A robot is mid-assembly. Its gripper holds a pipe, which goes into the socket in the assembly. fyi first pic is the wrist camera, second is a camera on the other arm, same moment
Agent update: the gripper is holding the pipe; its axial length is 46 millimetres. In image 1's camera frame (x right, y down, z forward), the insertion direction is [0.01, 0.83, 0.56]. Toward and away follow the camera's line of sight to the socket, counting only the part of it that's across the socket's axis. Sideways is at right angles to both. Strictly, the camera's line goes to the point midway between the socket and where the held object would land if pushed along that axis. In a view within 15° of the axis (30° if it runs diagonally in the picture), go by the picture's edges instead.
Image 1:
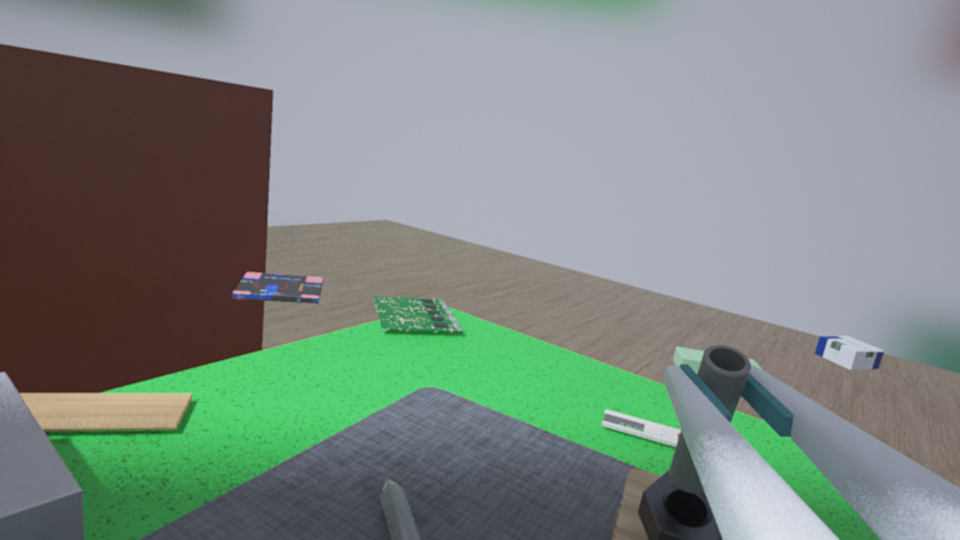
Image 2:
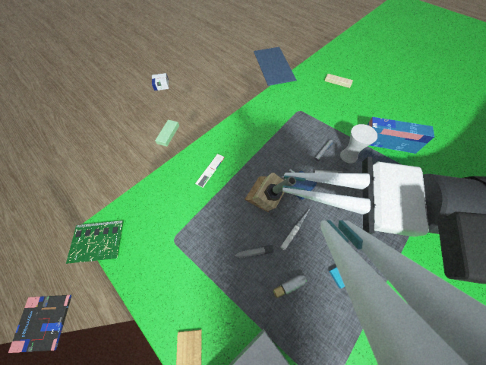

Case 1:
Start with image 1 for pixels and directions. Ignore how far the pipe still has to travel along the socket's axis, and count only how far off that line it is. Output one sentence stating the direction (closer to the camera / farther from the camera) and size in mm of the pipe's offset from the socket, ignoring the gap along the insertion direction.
The pipe is 2.1 mm farther from the camera.

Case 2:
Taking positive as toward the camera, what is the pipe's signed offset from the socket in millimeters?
-2.1 mm

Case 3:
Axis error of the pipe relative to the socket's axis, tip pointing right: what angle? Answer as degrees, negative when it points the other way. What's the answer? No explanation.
0

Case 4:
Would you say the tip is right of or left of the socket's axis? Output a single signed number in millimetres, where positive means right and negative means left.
-2.2

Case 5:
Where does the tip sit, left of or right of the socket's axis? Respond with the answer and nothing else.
Left
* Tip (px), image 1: x=688, y=476
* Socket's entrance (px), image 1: x=687, y=505
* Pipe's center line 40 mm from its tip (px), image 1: x=721, y=376
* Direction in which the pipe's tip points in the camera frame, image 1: [0.01, 0.83, 0.56]
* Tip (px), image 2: x=276, y=189
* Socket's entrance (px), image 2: x=275, y=191
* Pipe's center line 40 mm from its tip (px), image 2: x=289, y=182
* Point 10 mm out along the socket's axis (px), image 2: x=278, y=189
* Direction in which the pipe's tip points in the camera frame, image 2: [-0.29, 0.27, 0.92]
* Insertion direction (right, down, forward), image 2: [-0.29, 0.27, 0.92]
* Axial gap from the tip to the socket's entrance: 9.9 mm
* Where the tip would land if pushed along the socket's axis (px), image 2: x=273, y=191
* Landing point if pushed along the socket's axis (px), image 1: x=682, y=496
